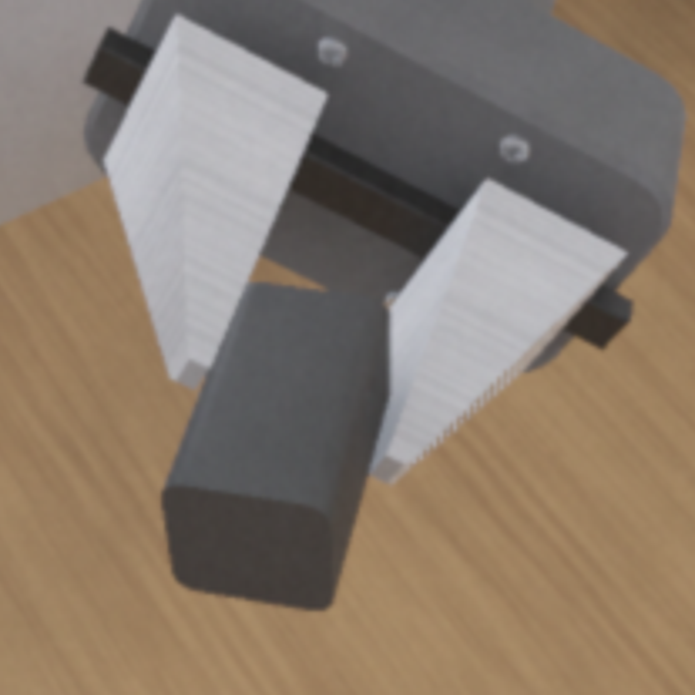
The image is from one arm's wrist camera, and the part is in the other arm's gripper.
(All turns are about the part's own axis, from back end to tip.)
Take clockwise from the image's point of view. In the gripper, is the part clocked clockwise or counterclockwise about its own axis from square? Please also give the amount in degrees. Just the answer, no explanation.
27° counterclockwise
